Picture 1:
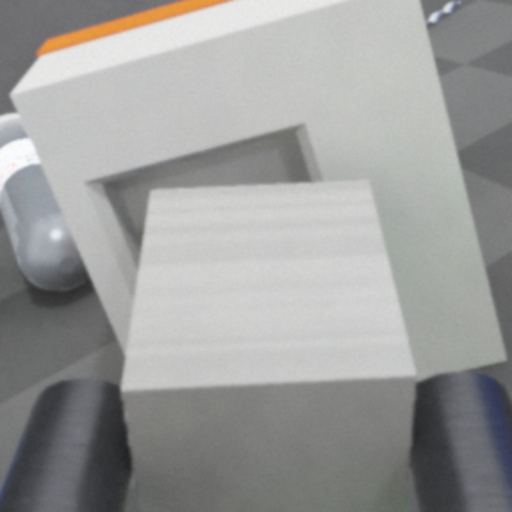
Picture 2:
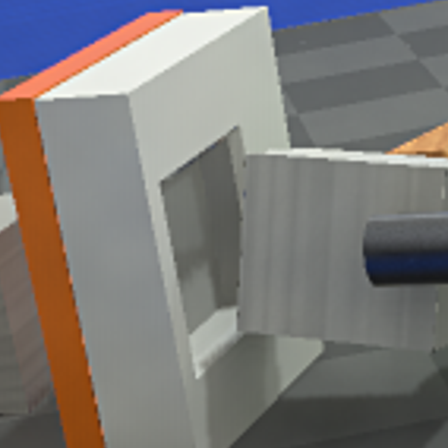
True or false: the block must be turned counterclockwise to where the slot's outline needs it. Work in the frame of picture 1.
True

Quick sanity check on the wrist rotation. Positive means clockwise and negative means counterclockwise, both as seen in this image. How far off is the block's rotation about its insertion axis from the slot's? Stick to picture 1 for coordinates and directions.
15°

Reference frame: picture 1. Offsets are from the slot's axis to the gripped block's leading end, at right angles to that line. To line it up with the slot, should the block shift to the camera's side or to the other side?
the other side

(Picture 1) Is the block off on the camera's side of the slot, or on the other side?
the camera's side

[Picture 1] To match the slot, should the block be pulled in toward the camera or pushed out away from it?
Pushed out

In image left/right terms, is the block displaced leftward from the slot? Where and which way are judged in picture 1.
No

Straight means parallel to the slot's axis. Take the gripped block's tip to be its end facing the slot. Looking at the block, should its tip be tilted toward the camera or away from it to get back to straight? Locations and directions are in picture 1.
away

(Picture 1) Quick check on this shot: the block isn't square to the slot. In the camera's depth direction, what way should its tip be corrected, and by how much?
Away from the camera, 7°

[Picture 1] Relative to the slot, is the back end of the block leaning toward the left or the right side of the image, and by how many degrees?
Toward the right side, 3 degrees
